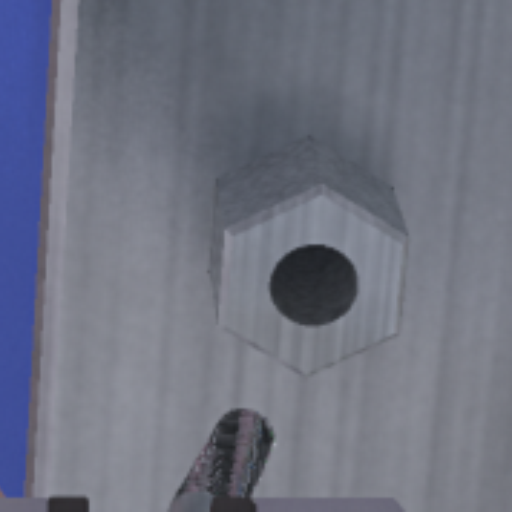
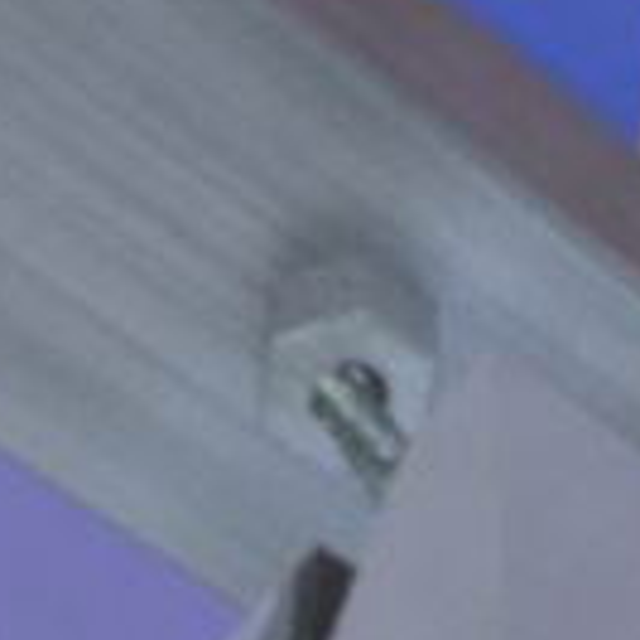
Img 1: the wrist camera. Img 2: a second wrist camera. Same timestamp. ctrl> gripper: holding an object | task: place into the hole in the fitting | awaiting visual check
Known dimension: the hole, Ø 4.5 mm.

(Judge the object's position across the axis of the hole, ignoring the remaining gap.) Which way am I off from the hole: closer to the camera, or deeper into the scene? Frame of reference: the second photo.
Closer to the camera.
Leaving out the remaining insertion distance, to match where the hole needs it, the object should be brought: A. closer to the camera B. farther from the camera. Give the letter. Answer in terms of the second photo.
B
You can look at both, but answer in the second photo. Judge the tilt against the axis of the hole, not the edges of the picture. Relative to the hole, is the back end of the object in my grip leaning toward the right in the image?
Yes
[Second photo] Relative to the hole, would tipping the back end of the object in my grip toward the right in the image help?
No
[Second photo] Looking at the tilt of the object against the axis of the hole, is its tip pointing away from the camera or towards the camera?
away
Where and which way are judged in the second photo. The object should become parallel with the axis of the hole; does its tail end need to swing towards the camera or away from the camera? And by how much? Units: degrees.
away, 3 deg
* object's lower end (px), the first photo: (244, 437)
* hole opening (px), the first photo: (314, 285)
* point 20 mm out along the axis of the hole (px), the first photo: (362, 487)
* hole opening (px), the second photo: (348, 396)
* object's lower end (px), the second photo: (336, 390)
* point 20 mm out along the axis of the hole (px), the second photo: (353, 626)
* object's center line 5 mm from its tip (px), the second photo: (368, 437)
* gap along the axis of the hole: 8 mm
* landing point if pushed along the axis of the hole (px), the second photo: (335, 306)
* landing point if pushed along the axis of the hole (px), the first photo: (231, 357)
